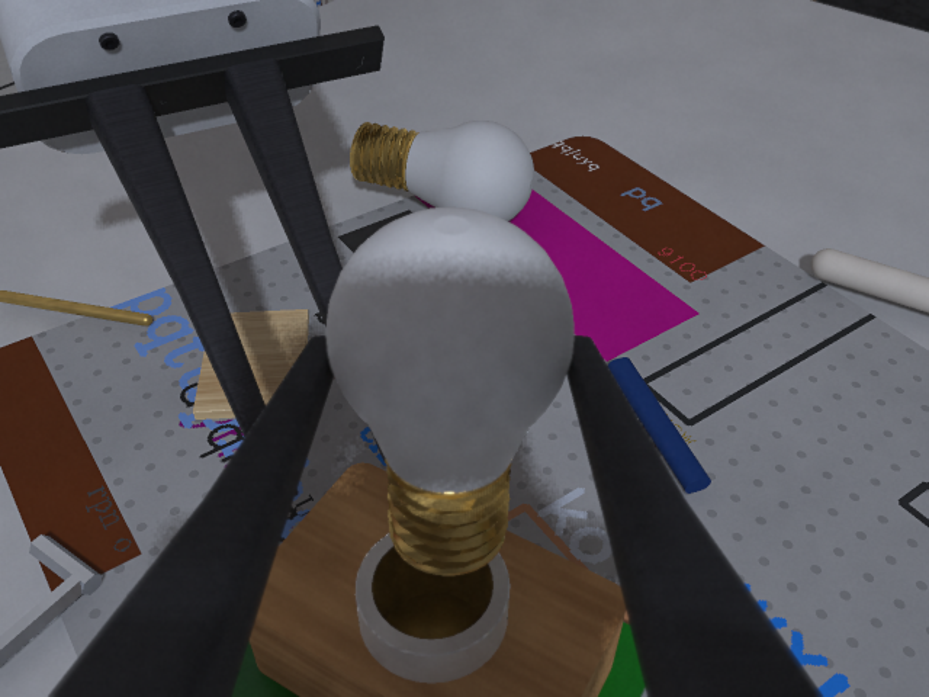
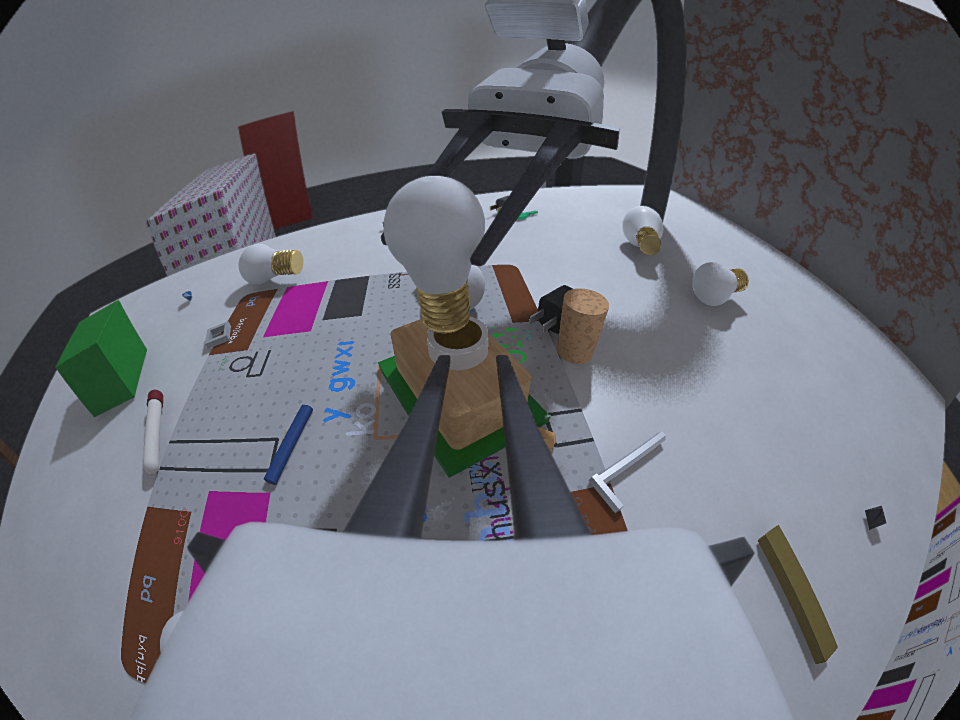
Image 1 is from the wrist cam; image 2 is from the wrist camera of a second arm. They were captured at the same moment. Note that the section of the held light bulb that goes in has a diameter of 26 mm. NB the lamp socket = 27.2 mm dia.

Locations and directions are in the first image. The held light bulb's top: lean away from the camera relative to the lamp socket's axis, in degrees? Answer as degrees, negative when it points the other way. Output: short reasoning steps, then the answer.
Bottom at (448, 531)
50 mm back along its center line: (450, 350)
If it were straight, that would be at (447, 366)
The difference has a component of 17.1 px farther from the camera
At about 3.81 px/mm, that's 17.1 / 3.81 = 4.5 mm
Its top leans asin(4.5 / 50) = 5° that way, so its bottom points closer to the camera
Final answer: 5
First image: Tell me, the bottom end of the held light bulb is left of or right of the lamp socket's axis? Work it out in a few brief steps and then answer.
Bottom at (448, 531), lamp socket at (432, 583)
Gap along the axis ≈ 12.7 mm
Pushed straight in, it lands at (448, 564)
Its miss has a component of 15.9 px right
Scale that way ≈ 4.44 px/mm
Offset = 15.9 / 4.44 = 3.6 mm
Final answer: Right
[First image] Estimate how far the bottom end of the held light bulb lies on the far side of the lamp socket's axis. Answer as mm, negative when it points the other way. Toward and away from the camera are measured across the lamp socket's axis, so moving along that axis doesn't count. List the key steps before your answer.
The first image: bottom at (448, 531), lamp socket at (432, 583)
The second image: bottom at (446, 318), lamp socket at (457, 333)
Let g be the gap along the axis, d the offset away from the first image's camera, and s the offset to the right in the first image
s ≈ 3.6 mm
In the first image it looks 10.9 mm out along the axis: 0.53 g + 0.85 d - 0.01 s = 10.9
In the second image it looks 8.2 mm out along the axis: 0.78 g - 0.55 d + 0.3 s = 8.2
Solving: g = 12.6 mm, d = 5.0 mm
Final answer: 5.0
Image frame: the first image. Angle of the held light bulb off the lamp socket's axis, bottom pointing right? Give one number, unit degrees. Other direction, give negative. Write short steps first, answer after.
Bottom at (448, 531)
50 mm back along its center line: (450, 350)
If it were straight, that would be at (447, 366)
The difference has a component of 3.6 px right
At about 5.51 px/mm, that's 3.6 / 5.51 = 0.7 mm
Its top leans asin(0.7 / 50) = 1° that way, so its bottom points left
Final answer: -1
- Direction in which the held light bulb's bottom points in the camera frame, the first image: [-0.02, 0.79, 0.61]
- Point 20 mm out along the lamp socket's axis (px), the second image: (456, 303)
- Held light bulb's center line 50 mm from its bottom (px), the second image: (435, 234)
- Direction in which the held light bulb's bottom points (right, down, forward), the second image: [0.04, 0.67, 0.74]
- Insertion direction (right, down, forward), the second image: [-0.01, 0.72, 0.69]
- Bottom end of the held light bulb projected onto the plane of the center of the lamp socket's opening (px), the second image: (447, 336)
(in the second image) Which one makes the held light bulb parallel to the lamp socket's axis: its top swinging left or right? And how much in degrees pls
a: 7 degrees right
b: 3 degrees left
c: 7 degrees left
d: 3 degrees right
d
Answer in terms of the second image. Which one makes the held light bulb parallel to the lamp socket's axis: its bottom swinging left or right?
Left
